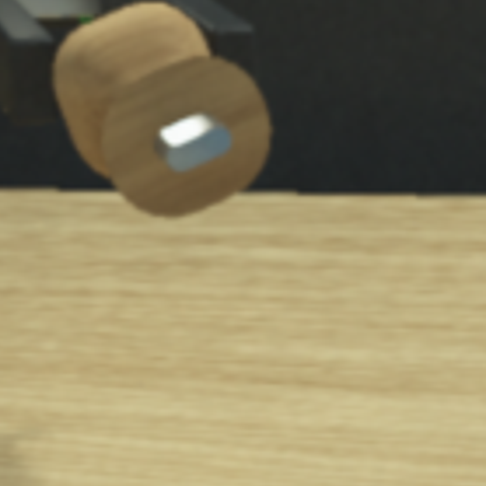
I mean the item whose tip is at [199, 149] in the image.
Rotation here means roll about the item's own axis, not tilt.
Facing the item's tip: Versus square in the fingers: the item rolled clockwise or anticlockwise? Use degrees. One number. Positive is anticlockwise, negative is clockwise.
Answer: 20
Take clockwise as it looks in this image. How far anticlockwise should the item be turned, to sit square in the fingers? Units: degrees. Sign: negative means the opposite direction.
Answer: -20
